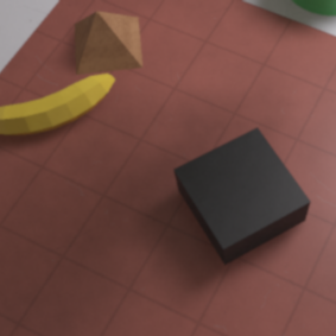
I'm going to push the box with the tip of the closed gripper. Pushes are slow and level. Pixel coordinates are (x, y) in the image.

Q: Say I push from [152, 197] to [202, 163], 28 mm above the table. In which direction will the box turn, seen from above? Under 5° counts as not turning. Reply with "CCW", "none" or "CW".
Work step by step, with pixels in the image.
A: In the image, it goes mostly right.
The center of mass is at [241, 195]. Projected to the push's height, it's at [241, 188].
The push's line passes above the center of mass.
Pushing right, above the center of mass, turns it clockwise.
Answer: CW
